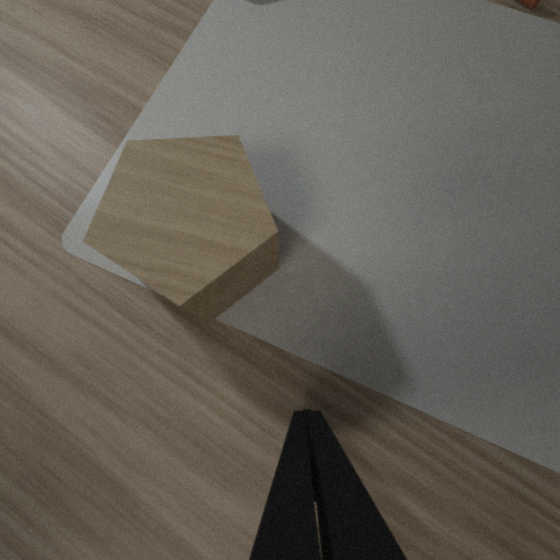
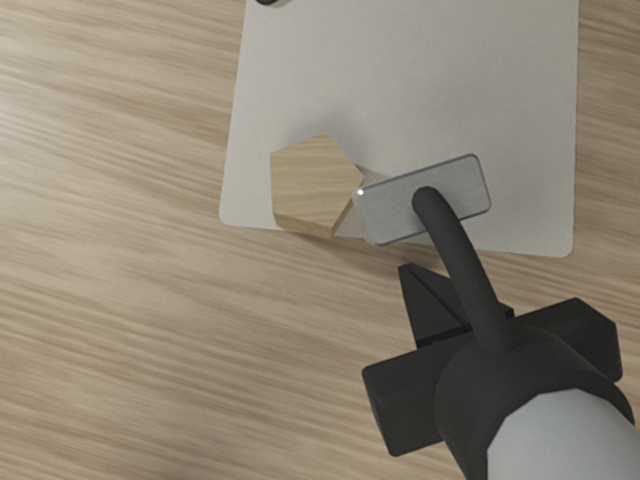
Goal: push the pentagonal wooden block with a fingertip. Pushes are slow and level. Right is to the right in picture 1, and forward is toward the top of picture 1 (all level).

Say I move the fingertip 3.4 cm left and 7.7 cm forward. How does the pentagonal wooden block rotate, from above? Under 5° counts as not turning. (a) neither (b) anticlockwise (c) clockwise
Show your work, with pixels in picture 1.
The push goes from (306, 424) to (227, 238).
In picture 1, it goes mostly up.
The center of mass is at (196, 232). Projected to the push's height, it's at (205, 246).
The push's line passes right of the center of mass.
Pushing up, right of the center of mass, turns it counterclockwise.
Answer: b
